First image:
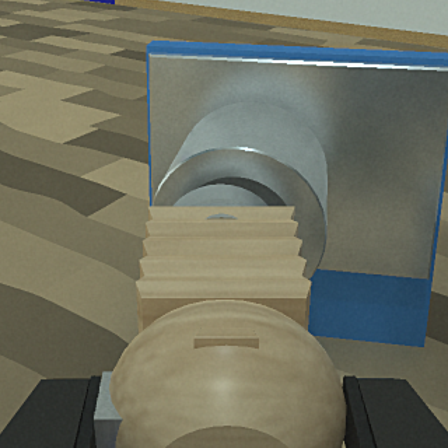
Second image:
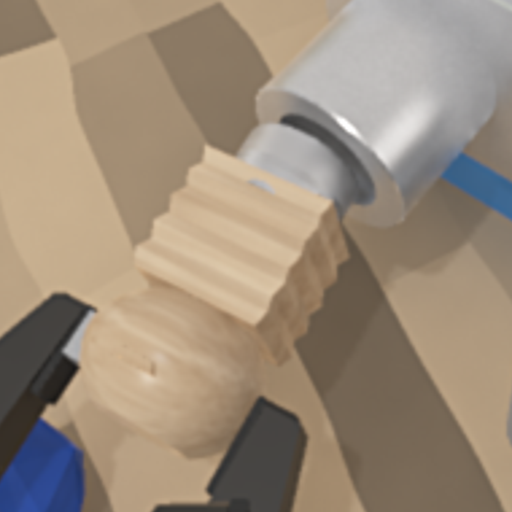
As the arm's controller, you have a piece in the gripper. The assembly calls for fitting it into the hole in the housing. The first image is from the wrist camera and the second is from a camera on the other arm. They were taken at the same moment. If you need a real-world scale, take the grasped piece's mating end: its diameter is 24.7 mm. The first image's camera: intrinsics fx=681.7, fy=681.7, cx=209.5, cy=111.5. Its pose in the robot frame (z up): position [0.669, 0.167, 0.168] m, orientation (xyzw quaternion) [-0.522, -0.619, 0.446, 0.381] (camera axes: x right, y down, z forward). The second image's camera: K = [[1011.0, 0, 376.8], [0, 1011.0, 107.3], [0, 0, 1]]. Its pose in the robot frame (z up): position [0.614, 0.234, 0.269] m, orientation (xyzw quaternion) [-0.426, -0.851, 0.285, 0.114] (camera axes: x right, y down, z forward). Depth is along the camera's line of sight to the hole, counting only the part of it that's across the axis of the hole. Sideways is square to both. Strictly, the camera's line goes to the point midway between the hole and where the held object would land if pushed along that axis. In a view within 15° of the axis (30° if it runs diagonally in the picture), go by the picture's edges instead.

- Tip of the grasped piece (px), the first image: (220, 232)
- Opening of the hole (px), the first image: (236, 230)
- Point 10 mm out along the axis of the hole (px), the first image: (229, 254)
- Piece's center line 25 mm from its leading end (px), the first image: (222, 309)
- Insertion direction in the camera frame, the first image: [0.16, -0.31, 0.94]
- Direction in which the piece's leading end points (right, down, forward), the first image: [0.00, -0.39, 0.92]
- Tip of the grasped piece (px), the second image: (307, 159)
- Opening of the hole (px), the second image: (326, 160)
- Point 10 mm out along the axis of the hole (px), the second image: (294, 195)
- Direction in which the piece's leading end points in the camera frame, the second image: [0.47, -0.78, 0.42]
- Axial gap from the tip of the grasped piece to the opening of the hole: 0.23 cm
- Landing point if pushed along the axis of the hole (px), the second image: (314, 151)
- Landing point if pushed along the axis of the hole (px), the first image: (221, 227)
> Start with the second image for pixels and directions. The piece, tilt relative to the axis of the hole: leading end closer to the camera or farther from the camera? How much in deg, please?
0 degrees
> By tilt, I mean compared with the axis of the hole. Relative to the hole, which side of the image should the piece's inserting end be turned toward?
Right
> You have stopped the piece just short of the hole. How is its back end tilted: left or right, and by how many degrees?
Right, 11°
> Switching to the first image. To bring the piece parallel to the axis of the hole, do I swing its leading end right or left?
Right
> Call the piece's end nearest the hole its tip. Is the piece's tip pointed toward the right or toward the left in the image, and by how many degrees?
Toward the left, 10°
